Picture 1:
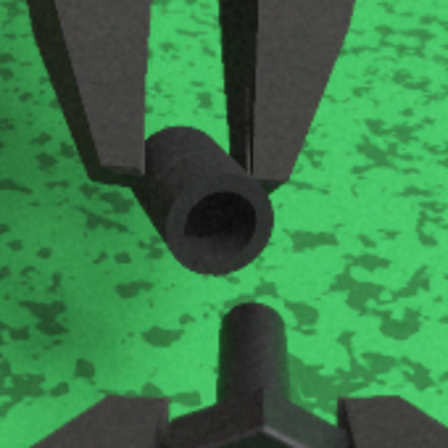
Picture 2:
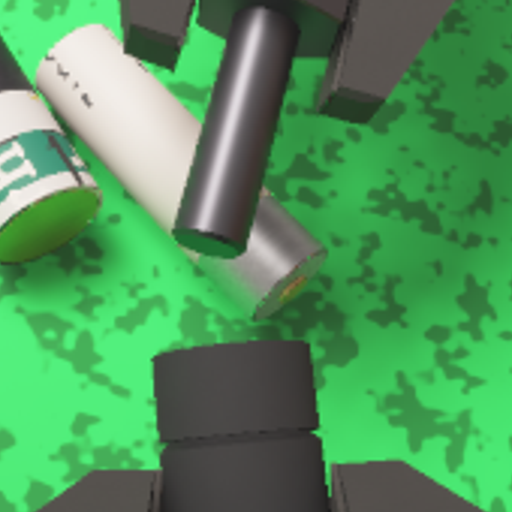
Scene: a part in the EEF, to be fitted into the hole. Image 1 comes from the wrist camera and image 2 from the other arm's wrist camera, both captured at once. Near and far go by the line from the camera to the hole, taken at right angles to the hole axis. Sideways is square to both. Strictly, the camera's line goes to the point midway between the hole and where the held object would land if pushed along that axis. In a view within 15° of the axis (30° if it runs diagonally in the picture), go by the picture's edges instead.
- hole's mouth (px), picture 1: (220, 225)
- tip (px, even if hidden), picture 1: (252, 327)
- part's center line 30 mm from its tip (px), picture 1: (253, 424)
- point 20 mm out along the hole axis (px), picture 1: (257, 269)
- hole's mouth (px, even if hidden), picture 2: (230, 352)
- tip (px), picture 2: (207, 247)
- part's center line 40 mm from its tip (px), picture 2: (267, 22)
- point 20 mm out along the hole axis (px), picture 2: (216, 214)
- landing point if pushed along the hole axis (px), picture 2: (218, 364)
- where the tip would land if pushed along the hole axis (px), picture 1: (220, 284)
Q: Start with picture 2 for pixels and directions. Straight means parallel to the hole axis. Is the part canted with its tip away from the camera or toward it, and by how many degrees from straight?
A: Tip toward the camera, 4°
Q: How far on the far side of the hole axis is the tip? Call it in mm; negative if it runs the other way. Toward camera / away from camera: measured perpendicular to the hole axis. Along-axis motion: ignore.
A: 12
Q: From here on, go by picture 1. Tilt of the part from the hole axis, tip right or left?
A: right
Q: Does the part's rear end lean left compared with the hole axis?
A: yes
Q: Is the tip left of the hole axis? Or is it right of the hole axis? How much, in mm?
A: left, 7 mm
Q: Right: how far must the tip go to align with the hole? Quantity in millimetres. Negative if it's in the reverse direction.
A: 7
